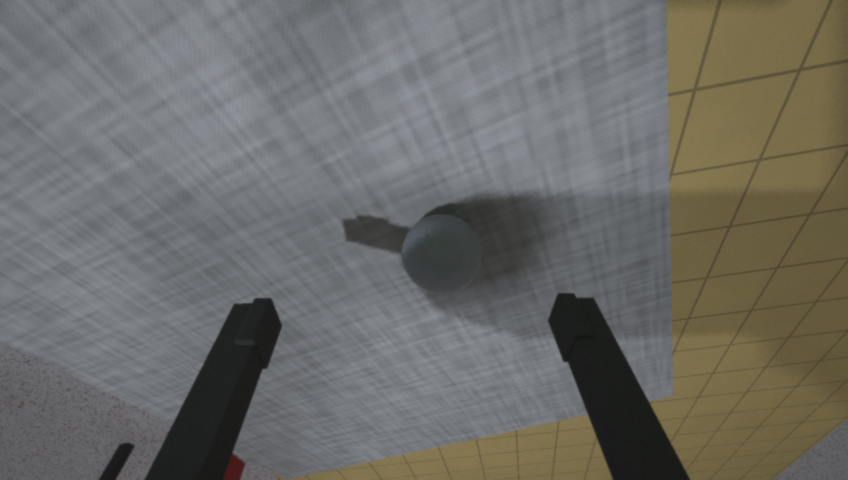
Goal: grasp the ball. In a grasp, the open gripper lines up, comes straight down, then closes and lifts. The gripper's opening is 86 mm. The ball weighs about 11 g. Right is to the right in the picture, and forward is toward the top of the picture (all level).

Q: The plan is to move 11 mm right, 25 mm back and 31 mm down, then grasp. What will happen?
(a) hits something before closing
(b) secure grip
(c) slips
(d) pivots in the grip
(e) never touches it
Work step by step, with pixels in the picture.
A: Open fingertips: (339, 292) and (541, 289)
Their height above the table: 21 mm
Way in: clear.
The fingers overlap it by 6 mm from their tips.
They meet a corner or a slope.
That's too steep for friction to hold.
Answer: c

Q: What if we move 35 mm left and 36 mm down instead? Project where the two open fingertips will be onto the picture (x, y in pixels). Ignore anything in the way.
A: (213, 240) and (434, 237)

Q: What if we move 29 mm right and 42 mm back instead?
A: (381, 381) and (600, 376)

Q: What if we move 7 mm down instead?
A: (284, 295) and (545, 290)

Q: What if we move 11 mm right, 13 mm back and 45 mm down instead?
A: (342, 249) and (539, 246)

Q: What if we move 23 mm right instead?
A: (353, 310) and (624, 305)

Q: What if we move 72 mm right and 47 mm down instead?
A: (485, 220) and (686, 217)

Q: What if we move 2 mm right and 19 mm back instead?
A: (298, 347) and (545, 342)
